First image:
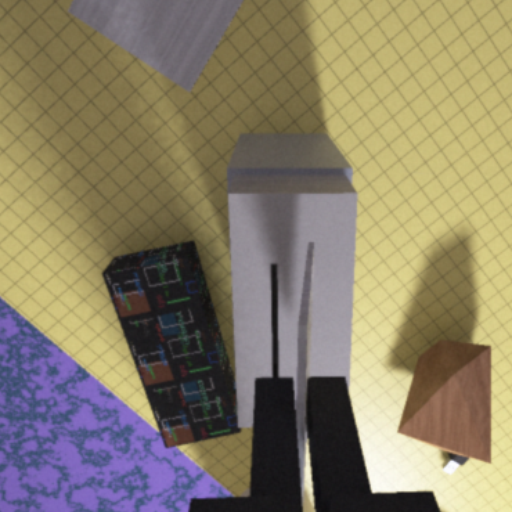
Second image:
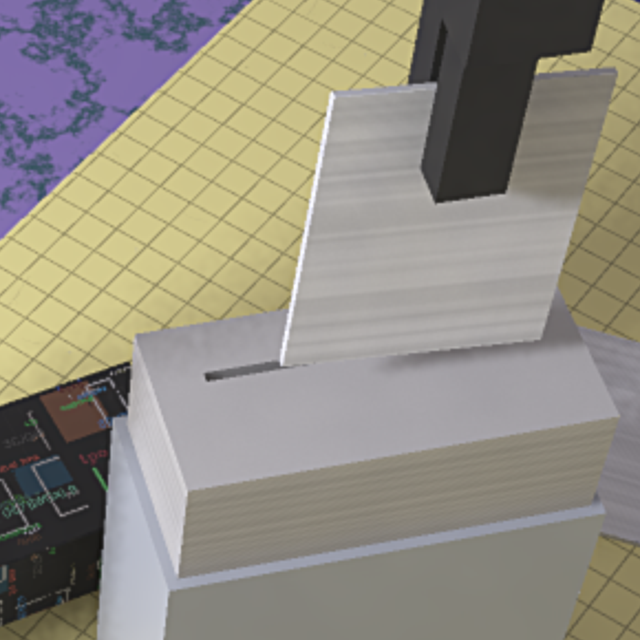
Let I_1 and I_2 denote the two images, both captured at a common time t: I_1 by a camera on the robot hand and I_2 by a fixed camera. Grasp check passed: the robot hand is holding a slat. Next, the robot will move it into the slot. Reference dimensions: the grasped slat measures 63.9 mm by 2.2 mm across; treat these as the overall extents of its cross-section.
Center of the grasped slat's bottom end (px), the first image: [309, 321]
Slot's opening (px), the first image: [275, 335]
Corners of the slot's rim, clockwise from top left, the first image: [270, 263], [277, 263], [279, 401], [272, 401]
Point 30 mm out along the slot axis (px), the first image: [275, 374]
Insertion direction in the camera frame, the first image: [-0.08, -0.35, 0.93]
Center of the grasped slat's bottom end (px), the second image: [410, 350]
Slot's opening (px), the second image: [333, 355]
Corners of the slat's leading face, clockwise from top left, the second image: [281, 360], [535, 334], [538, 340], [284, 367]
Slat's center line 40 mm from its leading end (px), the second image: [442, 220]
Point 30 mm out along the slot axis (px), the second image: [348, 272]
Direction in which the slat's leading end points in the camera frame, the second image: [-0.04, 0.69, 0.72]
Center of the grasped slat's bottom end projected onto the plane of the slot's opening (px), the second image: [402, 387]
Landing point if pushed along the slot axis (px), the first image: [306, 306]

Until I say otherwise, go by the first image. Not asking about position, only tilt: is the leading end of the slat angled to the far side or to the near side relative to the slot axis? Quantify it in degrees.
Far side, 4°

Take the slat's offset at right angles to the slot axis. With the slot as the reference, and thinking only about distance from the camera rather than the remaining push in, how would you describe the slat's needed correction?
Further from the camera

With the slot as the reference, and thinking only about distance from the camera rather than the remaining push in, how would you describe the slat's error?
Closer to the camera than the target

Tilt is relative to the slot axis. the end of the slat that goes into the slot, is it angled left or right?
right
